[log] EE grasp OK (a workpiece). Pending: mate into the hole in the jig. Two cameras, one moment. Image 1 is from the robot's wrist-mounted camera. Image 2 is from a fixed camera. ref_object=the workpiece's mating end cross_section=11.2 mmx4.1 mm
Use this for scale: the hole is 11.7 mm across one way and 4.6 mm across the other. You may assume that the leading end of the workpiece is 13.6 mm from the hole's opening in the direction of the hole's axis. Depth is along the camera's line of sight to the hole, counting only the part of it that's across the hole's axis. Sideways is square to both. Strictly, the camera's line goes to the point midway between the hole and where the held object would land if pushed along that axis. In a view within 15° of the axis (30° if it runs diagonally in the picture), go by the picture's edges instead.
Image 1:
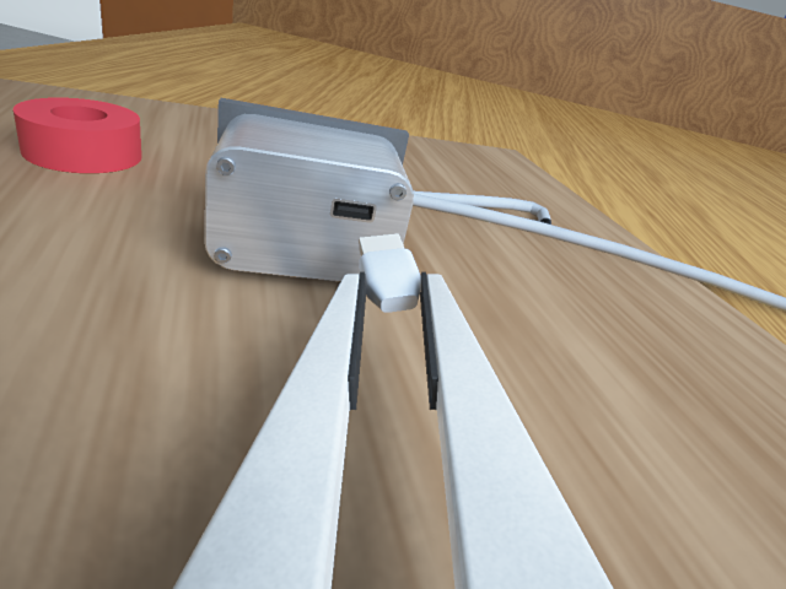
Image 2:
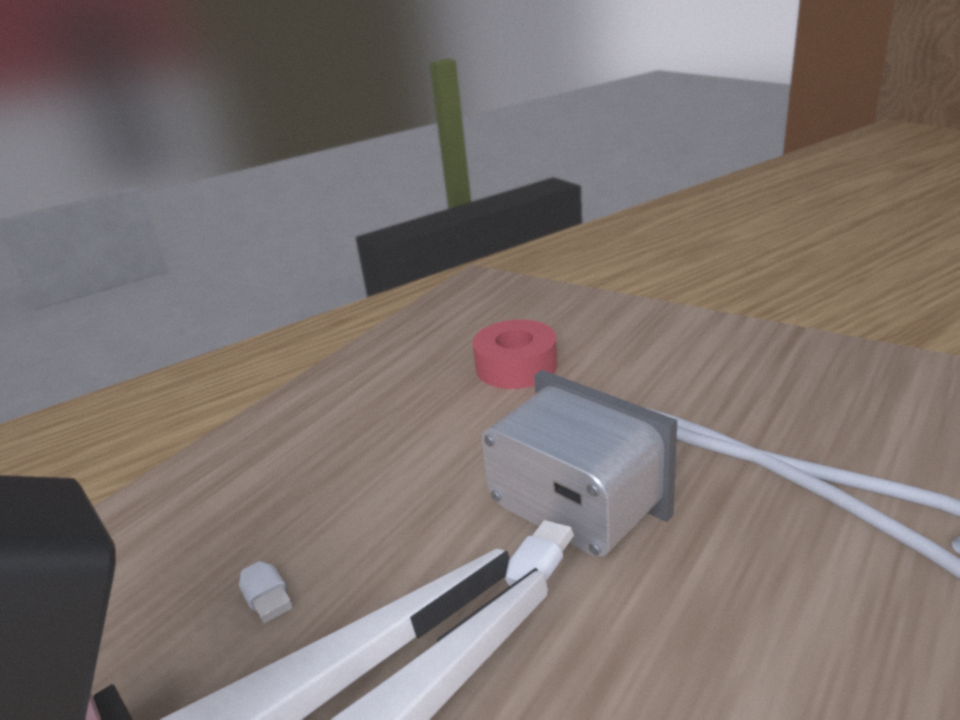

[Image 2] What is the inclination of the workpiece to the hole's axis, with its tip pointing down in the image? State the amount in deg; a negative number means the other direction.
-10
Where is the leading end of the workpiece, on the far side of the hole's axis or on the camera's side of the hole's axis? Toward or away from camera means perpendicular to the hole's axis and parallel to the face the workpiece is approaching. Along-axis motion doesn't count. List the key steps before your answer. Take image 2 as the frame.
Image 2: tip at [559, 527], hole at [567, 493]
Image 1: tip at [378, 241], hole at [353, 210]
Let g be the gap along the axis, d the offset away from image 2's camera, and s the offset downward in image 2
s ≈ 6.7 mm
In image 2 it looks 9.8 mm out along the axis: 0.81 g + 0.58 d - 0.01 s = 9.8
In image 1 it looks 5.6 mm across the axis (right is positive): -0.8 d + 0.6 s = 5.6
Solving: g = 13.6 mm, d = -2.0 mm
Answer: camera's side
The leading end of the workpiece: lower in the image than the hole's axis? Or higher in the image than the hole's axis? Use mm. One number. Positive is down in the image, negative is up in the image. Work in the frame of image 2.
6.7
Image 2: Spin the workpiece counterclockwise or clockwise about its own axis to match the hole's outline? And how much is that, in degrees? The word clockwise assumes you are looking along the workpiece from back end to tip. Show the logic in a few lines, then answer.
Across its tip, its midline runs from [545, 523] to [572, 530]
Matched to the hole, that would run from [545, 521] to [573, 533]
So it's rolled about 12° counterclockwise
Answer: clockwise, 12°
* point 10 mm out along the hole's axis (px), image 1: [355, 225]
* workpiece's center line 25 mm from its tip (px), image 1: [398, 301]
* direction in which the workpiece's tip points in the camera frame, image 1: [-0.21, -0.65, 0.73]
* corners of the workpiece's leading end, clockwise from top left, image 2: [543, 519], [570, 526], [574, 535], [547, 528]
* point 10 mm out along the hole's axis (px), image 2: [549, 508]
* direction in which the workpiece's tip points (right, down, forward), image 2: [0.57, -0.56, 0.60]
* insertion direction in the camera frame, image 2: [0.68, -0.43, 0.60]
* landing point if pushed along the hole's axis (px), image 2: [582, 505]
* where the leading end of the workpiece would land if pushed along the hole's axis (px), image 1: [373, 220]
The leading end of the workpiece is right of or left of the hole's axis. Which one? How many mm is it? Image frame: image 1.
right, 5.4 mm
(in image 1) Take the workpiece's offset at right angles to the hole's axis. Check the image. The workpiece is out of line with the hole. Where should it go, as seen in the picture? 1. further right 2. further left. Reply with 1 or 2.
2
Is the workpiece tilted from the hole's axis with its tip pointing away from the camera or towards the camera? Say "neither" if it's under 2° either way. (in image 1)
towards
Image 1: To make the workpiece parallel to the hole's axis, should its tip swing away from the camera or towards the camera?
away
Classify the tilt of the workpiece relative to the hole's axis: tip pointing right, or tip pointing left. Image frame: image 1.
left
